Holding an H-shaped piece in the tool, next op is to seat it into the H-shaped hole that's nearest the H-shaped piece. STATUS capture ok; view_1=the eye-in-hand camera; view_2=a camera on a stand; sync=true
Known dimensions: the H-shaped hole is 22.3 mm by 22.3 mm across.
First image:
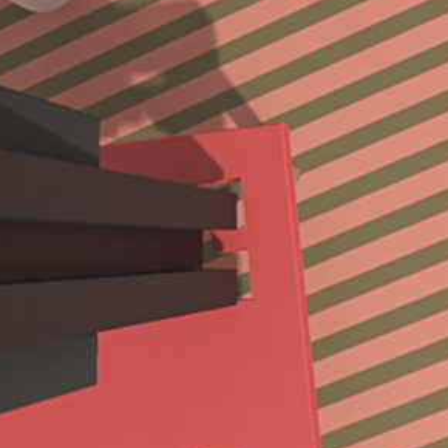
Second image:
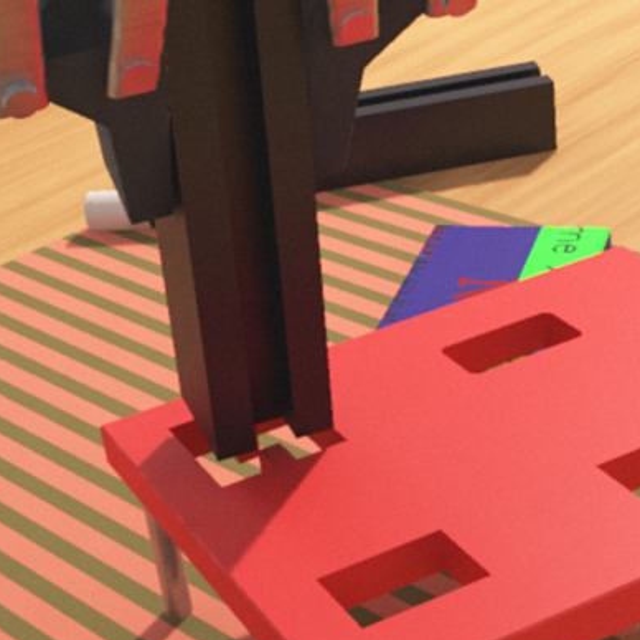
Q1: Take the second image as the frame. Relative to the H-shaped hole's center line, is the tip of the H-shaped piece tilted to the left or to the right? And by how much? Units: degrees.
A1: Left, 2°
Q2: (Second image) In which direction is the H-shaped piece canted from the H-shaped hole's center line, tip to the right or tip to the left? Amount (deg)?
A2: Left, 2°
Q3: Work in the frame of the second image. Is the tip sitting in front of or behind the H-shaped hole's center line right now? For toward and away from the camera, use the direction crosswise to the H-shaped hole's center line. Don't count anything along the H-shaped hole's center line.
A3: Behind
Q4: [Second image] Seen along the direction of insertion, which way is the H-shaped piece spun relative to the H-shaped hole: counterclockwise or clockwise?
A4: It's spun clockwise.
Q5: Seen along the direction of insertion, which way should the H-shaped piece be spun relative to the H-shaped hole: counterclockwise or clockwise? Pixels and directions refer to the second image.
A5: It should be spun counterclockwise.
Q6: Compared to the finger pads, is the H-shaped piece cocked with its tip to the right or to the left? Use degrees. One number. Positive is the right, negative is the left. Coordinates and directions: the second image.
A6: 0
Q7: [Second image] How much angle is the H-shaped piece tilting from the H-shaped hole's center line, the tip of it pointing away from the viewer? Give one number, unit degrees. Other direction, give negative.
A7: 7
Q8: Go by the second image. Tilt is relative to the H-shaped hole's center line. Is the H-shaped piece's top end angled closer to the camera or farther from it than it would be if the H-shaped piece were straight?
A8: It's angled closer to the camera.
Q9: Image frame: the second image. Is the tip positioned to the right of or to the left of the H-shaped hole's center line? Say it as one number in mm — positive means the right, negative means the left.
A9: 1
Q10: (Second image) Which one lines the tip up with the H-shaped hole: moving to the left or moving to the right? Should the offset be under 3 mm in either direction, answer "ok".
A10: ok
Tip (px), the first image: (185, 249)
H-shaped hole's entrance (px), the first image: (186, 244)
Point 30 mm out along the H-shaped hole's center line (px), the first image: (127, 242)
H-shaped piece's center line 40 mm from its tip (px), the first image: (60, 249)
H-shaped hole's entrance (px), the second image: (256, 434)
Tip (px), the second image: (256, 411)
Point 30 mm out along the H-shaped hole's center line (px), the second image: (228, 266)
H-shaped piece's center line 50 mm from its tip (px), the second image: (223, 129)
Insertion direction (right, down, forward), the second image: [0.11, 0.83, 0.54]
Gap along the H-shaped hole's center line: 4 mm
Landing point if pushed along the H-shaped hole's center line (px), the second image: (259, 430)
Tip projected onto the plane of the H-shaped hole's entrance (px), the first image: (191, 249)
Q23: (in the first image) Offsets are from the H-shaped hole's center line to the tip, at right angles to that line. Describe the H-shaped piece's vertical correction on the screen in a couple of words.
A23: Move it up
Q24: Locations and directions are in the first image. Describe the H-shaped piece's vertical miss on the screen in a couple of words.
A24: Too far down
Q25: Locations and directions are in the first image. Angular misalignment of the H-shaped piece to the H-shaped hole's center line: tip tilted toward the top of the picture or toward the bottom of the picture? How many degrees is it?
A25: Up, 1°
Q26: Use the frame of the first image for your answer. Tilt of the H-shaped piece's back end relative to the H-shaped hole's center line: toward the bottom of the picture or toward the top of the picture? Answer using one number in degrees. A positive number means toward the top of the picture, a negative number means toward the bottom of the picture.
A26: -1
